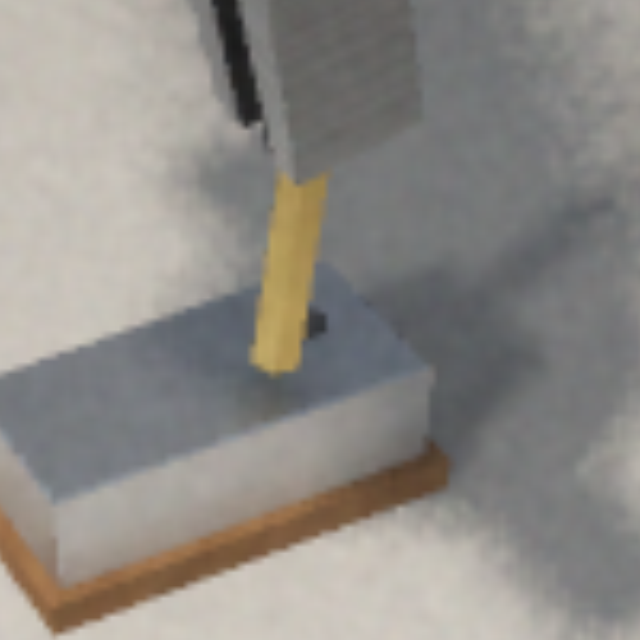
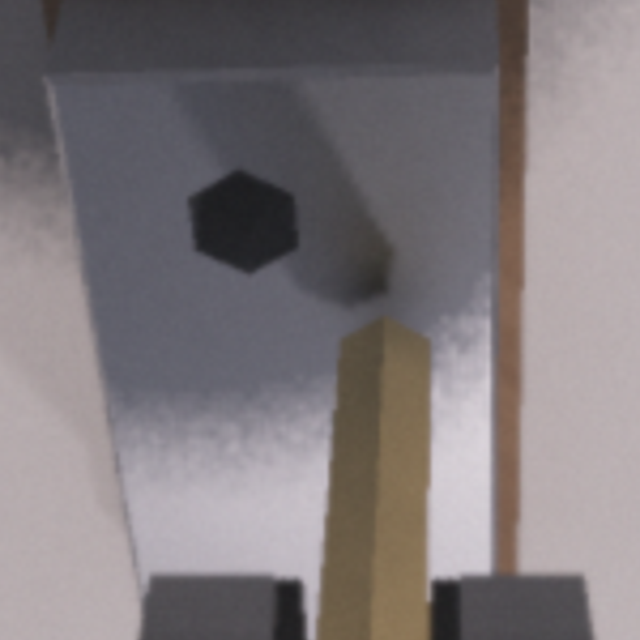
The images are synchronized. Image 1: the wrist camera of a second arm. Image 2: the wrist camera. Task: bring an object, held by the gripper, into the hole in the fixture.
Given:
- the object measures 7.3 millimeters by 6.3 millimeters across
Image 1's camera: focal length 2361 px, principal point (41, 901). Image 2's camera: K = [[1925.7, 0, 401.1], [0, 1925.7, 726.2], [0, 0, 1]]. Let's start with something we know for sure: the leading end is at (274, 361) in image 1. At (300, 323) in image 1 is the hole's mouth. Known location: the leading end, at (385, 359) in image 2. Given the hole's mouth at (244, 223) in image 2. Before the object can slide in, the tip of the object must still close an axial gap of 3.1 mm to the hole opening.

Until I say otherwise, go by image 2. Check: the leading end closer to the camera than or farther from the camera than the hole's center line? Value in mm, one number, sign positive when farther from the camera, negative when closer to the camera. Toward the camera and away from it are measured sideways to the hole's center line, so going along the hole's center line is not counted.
8
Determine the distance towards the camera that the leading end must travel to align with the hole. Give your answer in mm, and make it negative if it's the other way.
8
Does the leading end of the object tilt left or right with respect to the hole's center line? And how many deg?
Right, 1°
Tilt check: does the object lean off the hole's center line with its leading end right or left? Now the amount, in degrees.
Right, 1°
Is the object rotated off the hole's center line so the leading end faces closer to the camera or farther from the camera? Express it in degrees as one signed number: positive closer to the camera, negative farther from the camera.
-8
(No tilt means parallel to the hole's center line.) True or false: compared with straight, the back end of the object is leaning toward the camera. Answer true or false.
true
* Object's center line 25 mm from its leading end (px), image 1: (299, 196)
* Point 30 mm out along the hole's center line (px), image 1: (304, 135)
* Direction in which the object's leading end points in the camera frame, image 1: [-0.06, 0.69, 0.72]
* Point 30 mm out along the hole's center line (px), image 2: (214, 515)
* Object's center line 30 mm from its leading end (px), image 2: (374, 609)
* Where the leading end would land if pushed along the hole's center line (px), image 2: (385, 332)
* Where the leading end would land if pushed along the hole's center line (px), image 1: (274, 380)
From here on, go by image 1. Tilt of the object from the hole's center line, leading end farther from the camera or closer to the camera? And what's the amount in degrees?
Closer, 5°
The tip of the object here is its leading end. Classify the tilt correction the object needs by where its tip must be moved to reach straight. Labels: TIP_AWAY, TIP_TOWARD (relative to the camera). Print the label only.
TIP_AWAY
